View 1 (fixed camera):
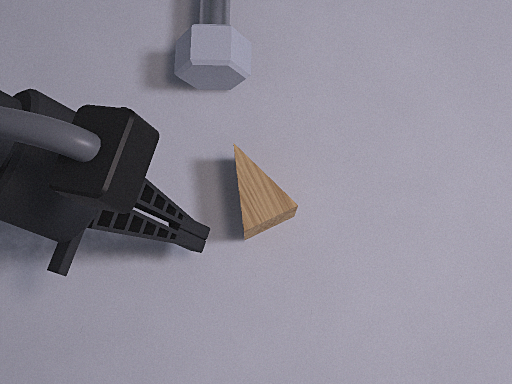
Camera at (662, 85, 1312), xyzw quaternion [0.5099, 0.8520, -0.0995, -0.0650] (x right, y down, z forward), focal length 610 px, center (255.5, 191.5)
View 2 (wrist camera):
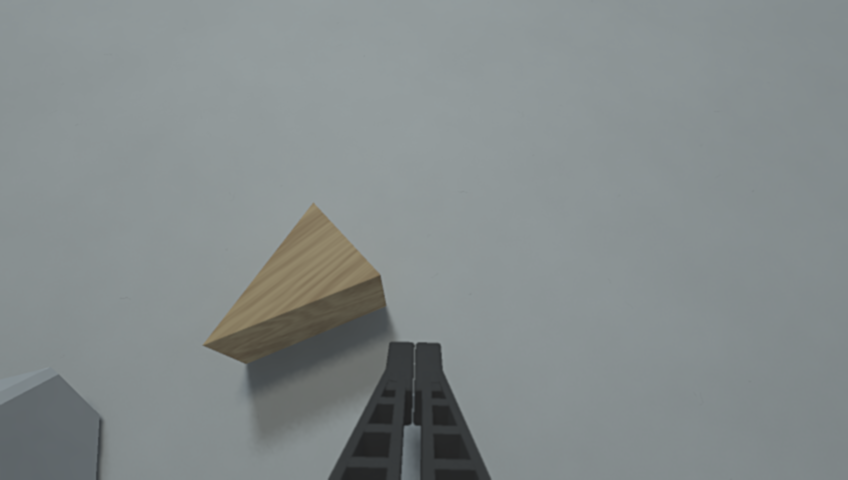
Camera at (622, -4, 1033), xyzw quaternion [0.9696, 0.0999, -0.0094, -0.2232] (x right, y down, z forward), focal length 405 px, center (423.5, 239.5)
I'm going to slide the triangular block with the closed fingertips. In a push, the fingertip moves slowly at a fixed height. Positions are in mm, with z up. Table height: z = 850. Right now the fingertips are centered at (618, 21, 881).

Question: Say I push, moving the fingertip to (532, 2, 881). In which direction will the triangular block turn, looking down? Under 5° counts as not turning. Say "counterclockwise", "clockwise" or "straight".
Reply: straight
